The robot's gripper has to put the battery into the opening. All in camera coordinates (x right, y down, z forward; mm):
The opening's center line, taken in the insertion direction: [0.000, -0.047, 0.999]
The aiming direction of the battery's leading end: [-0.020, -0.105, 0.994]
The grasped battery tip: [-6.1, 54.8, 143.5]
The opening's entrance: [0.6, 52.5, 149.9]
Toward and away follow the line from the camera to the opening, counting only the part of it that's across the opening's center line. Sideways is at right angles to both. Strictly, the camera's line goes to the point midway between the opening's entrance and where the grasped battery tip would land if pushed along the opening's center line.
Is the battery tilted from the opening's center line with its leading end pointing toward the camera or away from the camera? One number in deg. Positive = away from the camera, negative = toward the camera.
-3
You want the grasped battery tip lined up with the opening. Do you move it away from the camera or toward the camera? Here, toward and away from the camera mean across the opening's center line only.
Toward
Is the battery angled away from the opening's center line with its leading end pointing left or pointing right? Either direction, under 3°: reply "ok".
ok
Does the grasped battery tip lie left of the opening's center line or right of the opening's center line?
Left
